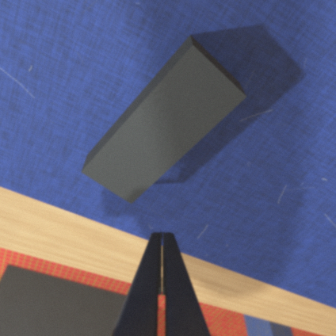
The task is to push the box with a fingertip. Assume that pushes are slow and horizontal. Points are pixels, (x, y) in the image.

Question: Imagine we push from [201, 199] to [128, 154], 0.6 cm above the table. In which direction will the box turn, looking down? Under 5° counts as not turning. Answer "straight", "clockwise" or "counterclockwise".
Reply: clockwise
